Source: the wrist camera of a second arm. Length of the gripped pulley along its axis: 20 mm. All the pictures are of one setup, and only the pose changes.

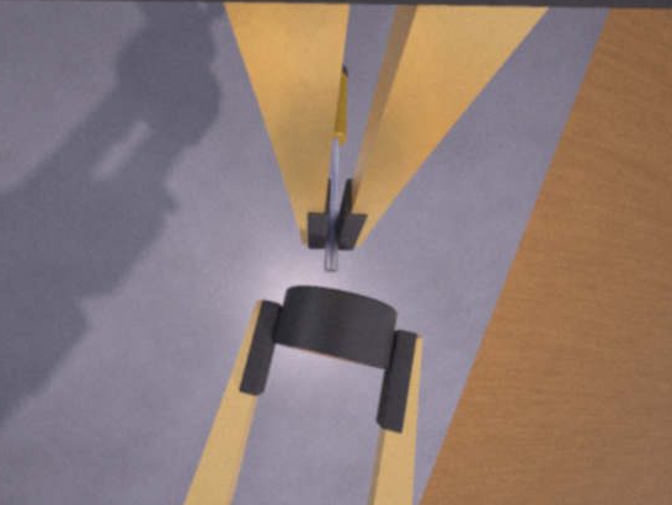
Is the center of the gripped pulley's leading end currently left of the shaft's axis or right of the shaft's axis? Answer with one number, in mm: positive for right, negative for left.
+3.8
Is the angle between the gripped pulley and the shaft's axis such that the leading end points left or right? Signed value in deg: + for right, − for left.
+10
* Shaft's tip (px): (330, 270)
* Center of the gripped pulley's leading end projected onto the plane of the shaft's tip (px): (341, 271)
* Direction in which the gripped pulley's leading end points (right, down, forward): [0.23, -0.95, 0.21]

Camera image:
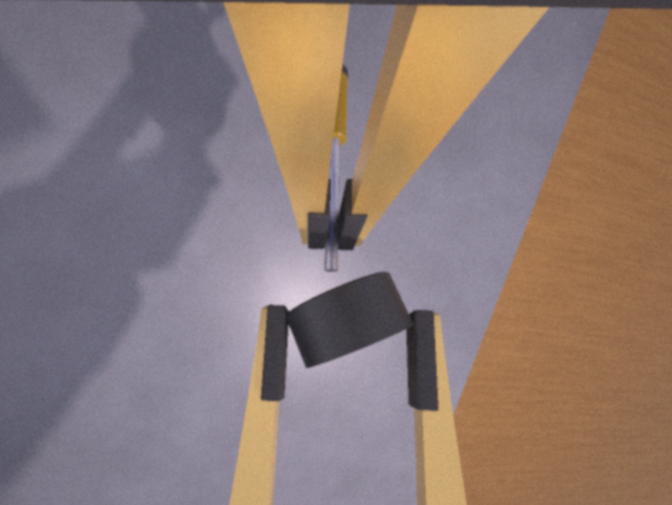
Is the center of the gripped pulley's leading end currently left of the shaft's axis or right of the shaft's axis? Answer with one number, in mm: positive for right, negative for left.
+2.2
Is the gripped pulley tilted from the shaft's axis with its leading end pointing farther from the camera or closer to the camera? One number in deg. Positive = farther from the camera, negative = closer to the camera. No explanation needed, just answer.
-4
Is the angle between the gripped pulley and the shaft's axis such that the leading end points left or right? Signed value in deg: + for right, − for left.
-24
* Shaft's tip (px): (330, 270)
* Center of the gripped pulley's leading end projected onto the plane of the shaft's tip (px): (337, 271)
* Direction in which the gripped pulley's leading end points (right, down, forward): [-0.37, -0.91, 0.19]
